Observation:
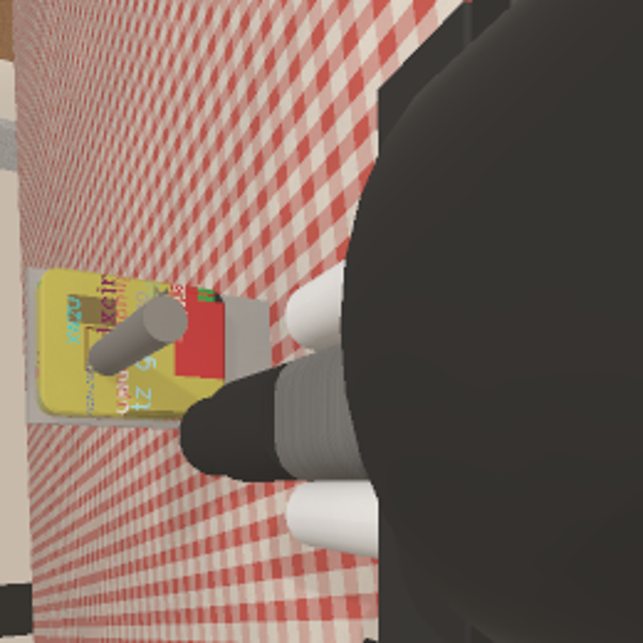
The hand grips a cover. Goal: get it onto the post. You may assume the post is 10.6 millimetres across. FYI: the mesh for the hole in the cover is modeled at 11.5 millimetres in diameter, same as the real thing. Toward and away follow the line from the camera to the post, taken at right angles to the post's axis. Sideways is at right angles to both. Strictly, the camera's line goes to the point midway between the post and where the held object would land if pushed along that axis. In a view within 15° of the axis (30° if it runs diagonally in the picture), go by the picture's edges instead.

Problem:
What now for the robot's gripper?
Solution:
Move the cover 29.0 mm toward the top of the picture. Then slide it straight on.
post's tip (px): (165, 318)
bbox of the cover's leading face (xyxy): [178, 397, 250, 475]
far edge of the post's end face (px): (185, 311)
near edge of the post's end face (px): (145, 325)
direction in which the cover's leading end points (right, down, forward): [-0.46, 0.00, 0.89]
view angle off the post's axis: 24 degrees
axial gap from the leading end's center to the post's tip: 0.2 mm
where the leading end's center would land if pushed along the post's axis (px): (215, 436)
